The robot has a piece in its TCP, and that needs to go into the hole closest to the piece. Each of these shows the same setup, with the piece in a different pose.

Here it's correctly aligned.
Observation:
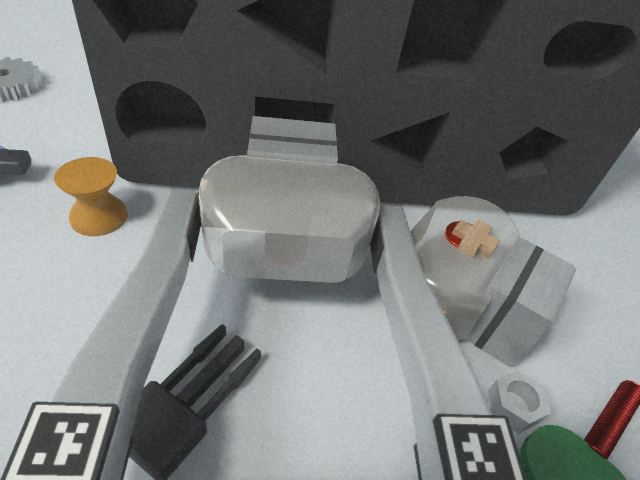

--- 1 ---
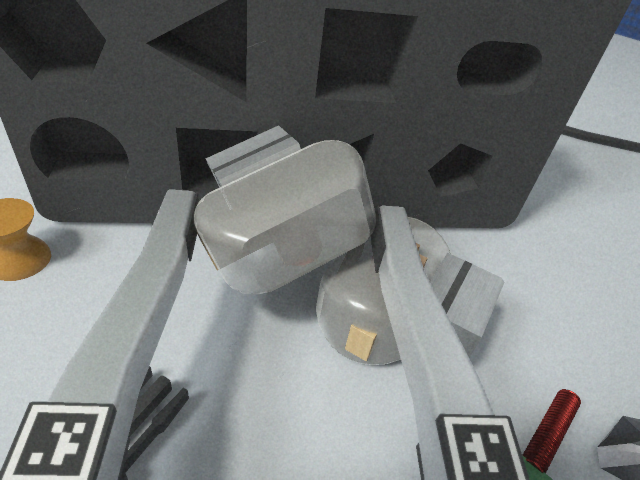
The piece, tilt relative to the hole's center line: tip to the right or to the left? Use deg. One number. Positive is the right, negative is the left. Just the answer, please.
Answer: -16.2
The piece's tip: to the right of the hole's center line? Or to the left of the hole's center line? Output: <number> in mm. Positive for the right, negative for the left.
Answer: 14.8
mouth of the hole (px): [218, 163]

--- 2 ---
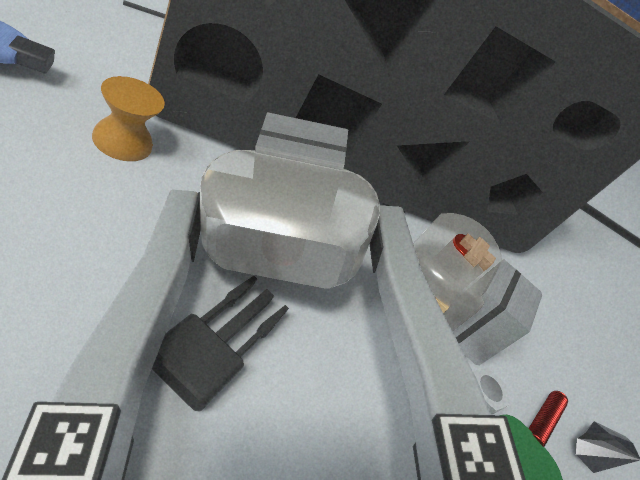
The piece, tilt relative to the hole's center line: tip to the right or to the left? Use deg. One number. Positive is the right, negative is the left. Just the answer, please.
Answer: 7.2
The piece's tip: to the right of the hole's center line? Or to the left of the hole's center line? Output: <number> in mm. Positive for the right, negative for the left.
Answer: -13.6
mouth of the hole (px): [334, 118]

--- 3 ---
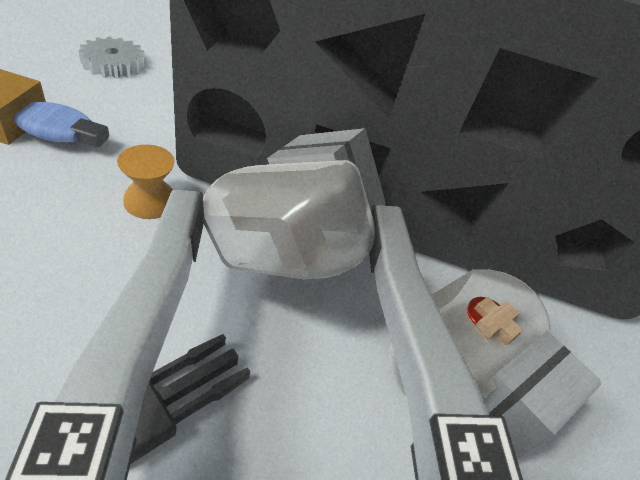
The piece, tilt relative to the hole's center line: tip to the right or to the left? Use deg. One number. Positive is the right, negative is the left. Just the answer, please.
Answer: 18.5
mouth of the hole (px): [344, 166]
